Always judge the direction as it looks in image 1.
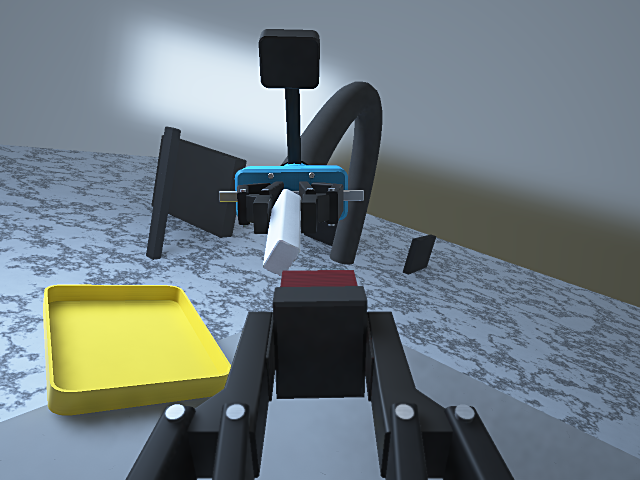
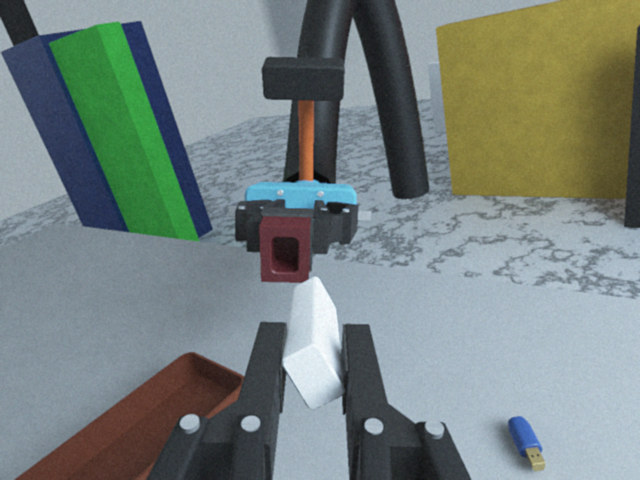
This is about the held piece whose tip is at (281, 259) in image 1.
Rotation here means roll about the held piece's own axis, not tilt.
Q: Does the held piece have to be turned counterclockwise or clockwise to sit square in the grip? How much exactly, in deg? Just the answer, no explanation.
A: 30° counterclockwise
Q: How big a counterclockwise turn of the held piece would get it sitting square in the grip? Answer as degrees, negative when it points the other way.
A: 30
